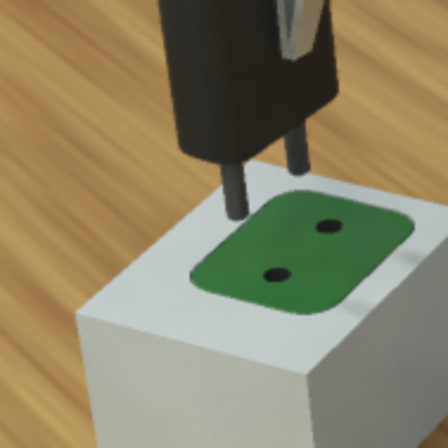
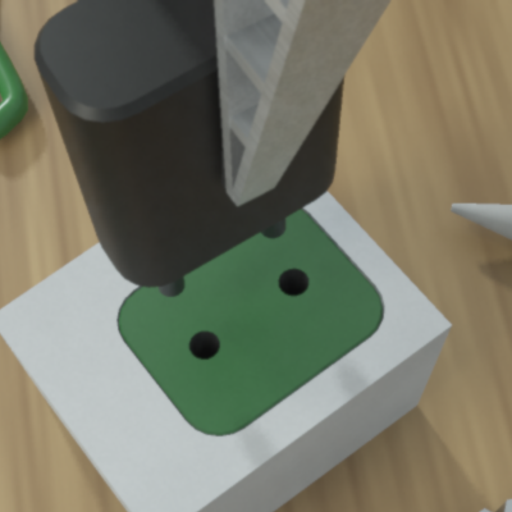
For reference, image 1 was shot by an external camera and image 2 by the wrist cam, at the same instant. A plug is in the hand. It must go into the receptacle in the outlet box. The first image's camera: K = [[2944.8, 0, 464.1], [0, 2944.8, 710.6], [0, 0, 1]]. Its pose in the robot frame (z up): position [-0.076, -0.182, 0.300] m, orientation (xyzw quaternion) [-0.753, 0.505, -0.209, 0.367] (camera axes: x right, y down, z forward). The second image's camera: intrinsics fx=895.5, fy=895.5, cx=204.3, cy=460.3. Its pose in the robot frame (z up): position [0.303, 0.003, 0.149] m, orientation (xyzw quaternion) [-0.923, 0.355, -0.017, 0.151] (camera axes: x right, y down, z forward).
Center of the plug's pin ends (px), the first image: (269, 194)
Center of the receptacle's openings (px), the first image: (303, 250)
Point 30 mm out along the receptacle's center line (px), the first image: (288, 108)
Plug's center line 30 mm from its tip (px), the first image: (251, 47)
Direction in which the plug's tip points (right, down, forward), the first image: [0.07, 0.77, 0.63]
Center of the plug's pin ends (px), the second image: (222, 257)
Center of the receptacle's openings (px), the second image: (249, 313)
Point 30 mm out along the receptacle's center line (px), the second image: (243, 216)
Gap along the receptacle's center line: 11 mm
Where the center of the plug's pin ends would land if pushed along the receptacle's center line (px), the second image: (226, 289)
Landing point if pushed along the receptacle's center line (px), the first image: (274, 244)
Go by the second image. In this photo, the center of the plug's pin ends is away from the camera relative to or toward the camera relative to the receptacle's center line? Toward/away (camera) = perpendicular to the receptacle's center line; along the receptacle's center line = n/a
Away
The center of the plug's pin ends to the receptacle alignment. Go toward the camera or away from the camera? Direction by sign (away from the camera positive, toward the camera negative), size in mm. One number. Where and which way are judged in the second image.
-5
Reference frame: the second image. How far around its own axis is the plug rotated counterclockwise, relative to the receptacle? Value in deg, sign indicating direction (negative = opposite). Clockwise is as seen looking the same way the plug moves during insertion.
-5.1
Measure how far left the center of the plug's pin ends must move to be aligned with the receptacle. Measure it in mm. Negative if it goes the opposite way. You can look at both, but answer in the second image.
-4
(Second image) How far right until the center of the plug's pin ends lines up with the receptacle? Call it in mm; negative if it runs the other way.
4
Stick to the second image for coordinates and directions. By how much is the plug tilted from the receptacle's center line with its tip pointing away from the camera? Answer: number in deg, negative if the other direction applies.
-1.1
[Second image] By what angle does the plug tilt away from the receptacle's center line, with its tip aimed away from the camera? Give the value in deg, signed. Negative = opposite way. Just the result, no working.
-1.1
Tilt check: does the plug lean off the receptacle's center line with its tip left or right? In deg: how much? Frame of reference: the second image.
Right, 0.1°
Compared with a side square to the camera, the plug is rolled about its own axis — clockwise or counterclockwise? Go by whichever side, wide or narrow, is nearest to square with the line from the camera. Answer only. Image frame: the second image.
Counterclockwise
